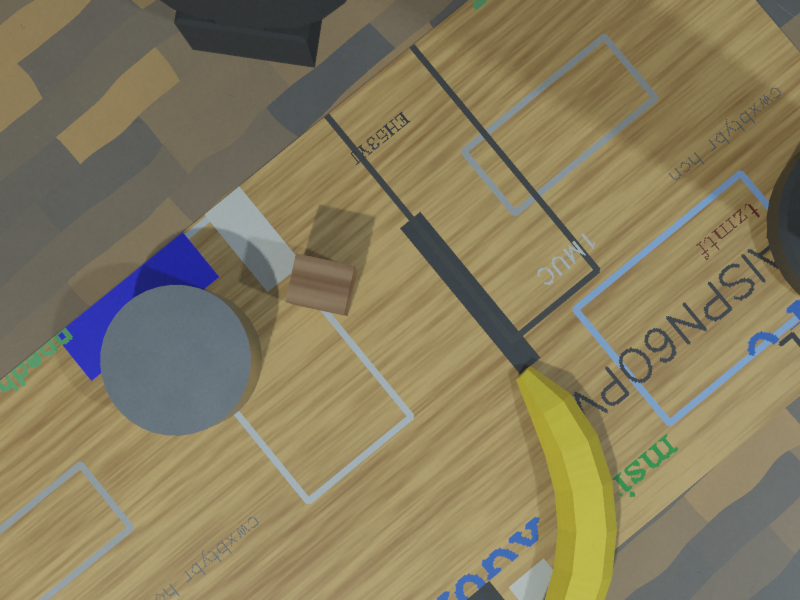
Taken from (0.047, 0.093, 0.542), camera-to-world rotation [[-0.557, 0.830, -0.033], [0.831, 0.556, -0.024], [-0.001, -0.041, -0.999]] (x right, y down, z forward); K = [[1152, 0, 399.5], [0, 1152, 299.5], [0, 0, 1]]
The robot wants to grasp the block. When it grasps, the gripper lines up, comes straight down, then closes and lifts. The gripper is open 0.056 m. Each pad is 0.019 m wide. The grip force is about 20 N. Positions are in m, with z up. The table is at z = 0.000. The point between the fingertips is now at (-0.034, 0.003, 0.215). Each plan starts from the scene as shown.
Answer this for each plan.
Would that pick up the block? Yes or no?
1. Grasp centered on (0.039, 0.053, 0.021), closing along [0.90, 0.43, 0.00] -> Yes
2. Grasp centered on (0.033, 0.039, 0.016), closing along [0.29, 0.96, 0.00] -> No
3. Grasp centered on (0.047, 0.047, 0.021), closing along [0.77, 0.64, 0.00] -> Yes
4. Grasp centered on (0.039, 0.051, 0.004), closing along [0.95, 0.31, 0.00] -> Yes
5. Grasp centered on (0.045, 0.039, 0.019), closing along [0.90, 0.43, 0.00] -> Yes
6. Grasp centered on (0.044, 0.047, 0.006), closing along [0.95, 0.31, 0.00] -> Yes
